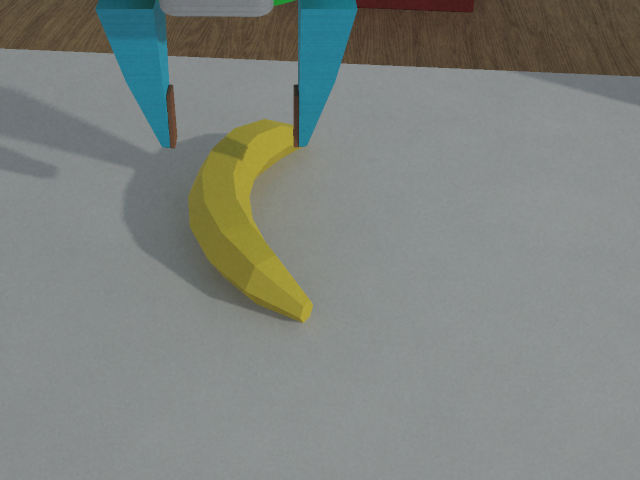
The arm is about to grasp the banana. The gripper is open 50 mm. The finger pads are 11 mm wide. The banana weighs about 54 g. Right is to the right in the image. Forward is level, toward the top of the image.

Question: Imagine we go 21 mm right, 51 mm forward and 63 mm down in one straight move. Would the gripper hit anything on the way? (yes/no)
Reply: yes
